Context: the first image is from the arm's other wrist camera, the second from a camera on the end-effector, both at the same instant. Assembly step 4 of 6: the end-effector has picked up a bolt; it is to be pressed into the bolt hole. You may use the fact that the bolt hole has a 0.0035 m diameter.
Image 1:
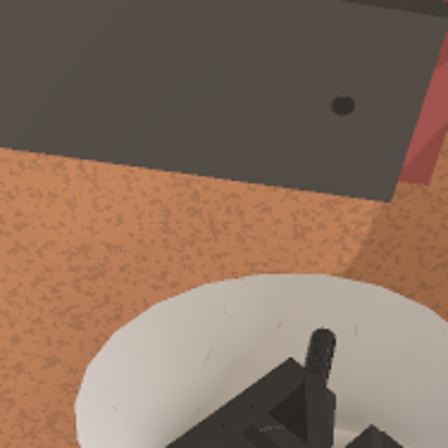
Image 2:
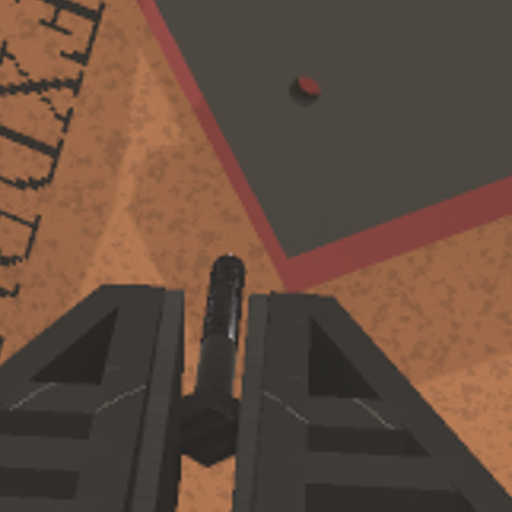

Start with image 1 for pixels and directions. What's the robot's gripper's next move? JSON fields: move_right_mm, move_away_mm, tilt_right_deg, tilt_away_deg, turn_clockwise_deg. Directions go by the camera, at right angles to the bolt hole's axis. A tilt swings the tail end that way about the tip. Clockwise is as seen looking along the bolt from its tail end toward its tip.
{"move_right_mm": 4.1, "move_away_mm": 2.4, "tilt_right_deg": 10, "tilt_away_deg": 8, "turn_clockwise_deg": 0}
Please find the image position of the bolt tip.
x=323, y=337
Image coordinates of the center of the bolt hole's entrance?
x=342, y=105
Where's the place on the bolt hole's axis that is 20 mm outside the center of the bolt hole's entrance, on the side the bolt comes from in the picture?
x=350, y=202
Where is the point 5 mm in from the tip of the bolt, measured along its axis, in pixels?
x=317, y=367
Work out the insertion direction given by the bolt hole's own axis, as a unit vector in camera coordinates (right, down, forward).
[-0.04, -0.60, 0.80]
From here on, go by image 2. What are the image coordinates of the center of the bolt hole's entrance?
x=304, y=92
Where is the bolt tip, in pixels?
x=228, y=269
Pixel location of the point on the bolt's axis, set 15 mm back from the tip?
x=218, y=354
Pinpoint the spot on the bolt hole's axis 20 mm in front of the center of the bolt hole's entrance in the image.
x=255, y=162
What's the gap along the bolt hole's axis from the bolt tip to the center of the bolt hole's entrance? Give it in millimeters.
45.0 mm
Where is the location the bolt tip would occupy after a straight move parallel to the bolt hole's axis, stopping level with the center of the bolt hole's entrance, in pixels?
x=346, y=87
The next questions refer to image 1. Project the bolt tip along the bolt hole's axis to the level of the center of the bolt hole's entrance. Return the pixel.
x=312, y=93
